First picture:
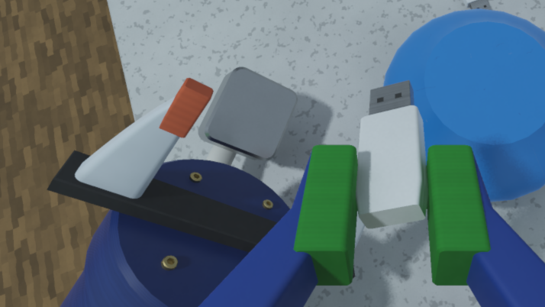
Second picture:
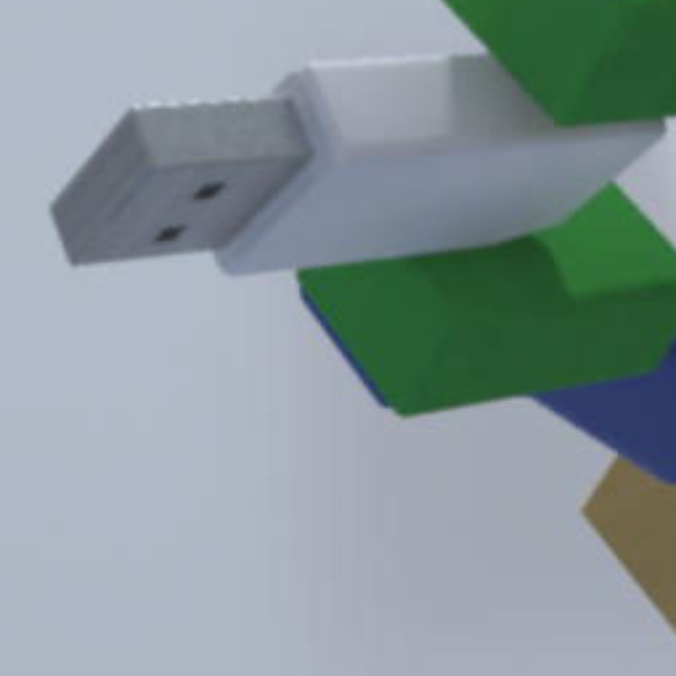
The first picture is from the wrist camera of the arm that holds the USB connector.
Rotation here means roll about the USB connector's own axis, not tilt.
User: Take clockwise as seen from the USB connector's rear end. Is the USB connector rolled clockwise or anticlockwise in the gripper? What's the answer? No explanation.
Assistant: Anticlockwise
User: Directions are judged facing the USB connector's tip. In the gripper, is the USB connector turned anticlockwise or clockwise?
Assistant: Clockwise
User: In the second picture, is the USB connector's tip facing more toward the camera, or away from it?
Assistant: Toward
